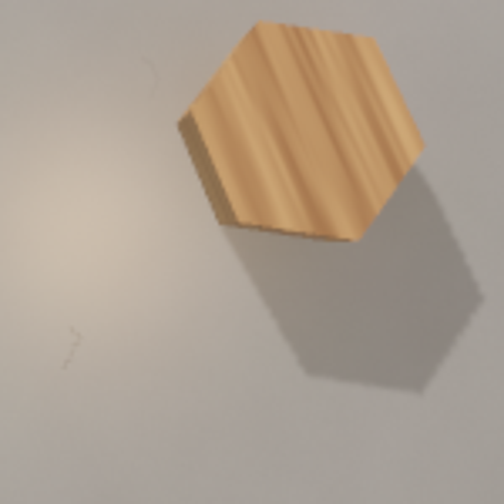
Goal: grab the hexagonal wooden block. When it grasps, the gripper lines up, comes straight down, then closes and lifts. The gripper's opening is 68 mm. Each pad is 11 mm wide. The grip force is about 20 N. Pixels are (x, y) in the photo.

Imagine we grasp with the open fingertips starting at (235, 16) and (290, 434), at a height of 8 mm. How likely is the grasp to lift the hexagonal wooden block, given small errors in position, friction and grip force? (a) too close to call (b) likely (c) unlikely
b
